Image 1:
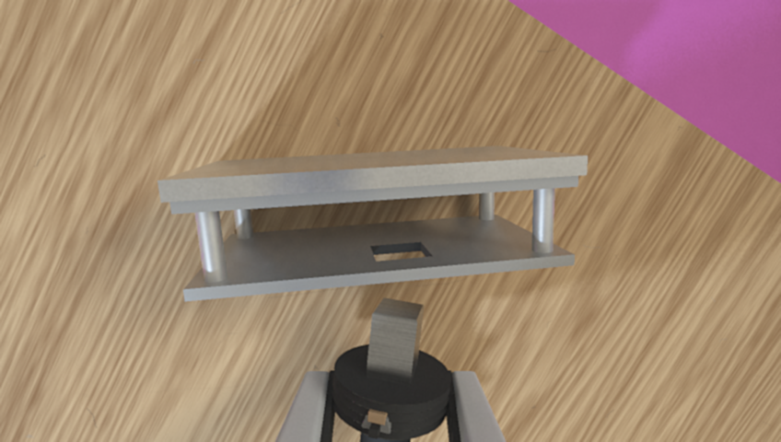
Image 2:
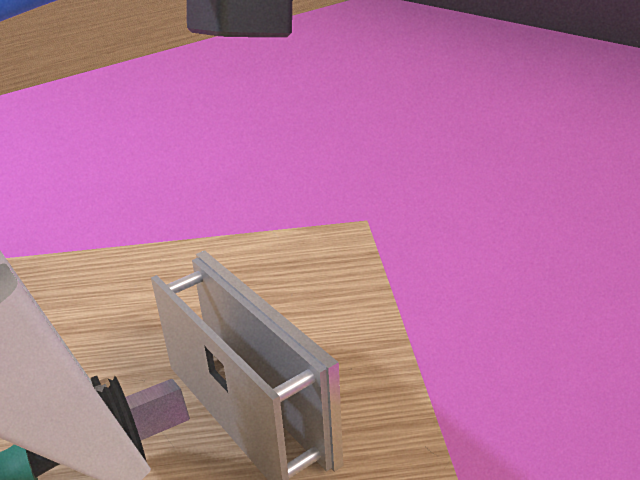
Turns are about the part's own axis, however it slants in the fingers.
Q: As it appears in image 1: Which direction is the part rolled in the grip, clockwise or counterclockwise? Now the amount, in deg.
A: clockwise, 13°
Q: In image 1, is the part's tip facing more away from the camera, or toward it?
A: toward
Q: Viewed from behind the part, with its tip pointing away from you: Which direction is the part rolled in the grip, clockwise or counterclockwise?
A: counterclockwise
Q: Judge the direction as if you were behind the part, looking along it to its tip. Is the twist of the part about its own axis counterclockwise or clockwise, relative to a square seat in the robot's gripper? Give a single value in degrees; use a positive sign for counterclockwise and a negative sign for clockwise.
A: 13
